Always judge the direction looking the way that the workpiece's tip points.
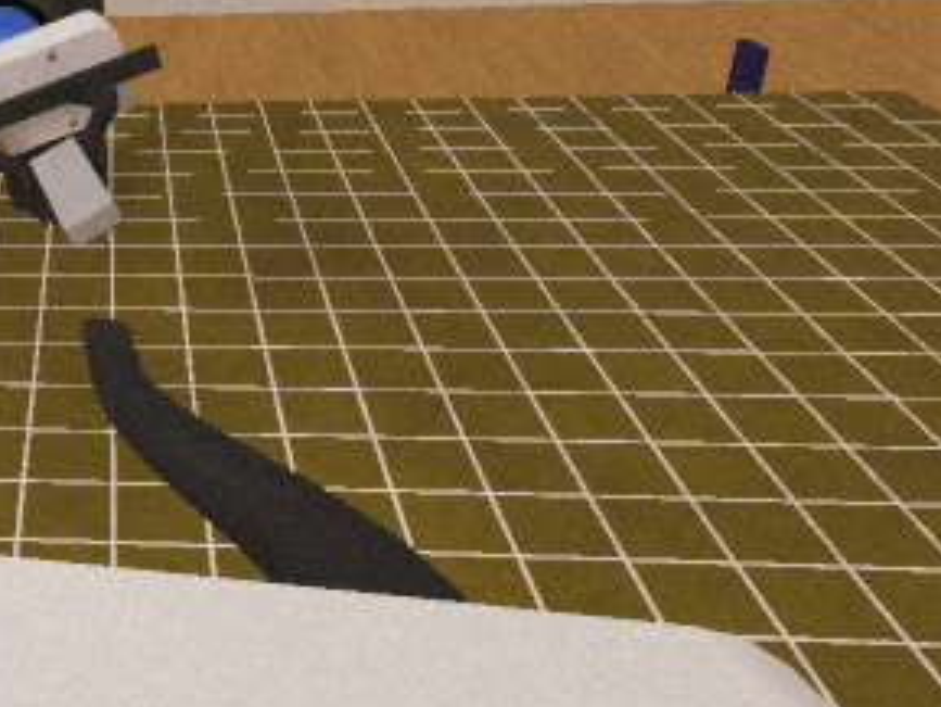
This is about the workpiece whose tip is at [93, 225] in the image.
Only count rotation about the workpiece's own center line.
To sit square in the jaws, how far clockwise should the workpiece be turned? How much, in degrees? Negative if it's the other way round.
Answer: -10
